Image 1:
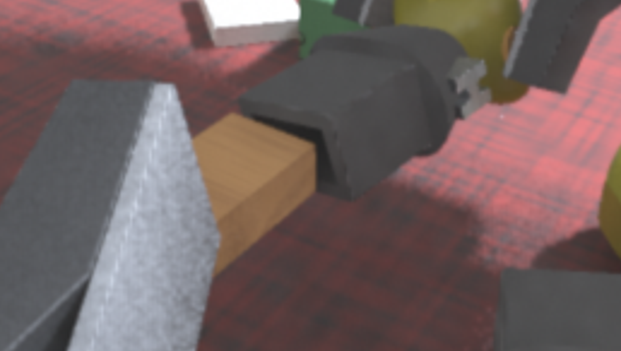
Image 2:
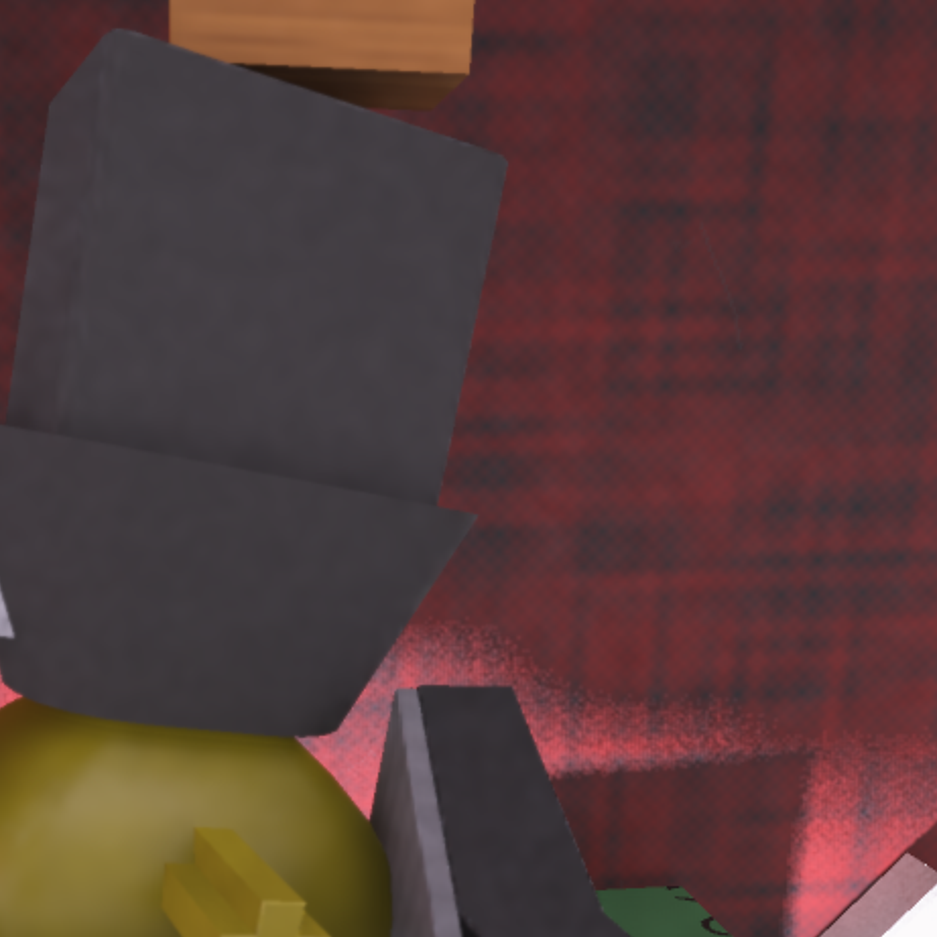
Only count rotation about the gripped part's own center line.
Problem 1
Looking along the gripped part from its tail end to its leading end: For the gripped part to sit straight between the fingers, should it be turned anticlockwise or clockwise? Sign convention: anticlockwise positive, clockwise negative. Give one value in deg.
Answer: +18
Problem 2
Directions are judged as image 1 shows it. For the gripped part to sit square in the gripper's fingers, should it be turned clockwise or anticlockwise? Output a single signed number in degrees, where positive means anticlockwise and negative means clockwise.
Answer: -18
